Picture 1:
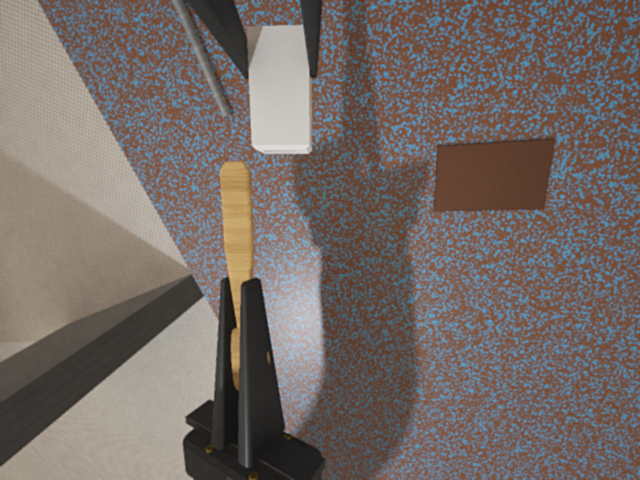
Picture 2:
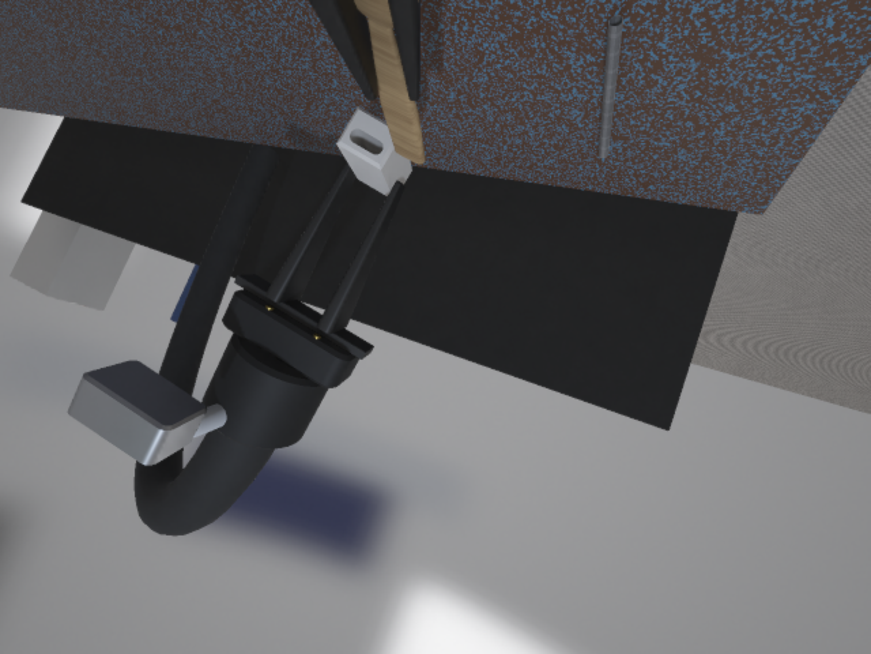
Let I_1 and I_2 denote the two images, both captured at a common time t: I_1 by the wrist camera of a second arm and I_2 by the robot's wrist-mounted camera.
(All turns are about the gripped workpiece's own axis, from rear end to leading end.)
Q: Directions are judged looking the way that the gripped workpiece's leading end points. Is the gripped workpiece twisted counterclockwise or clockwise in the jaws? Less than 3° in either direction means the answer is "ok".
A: Clockwise
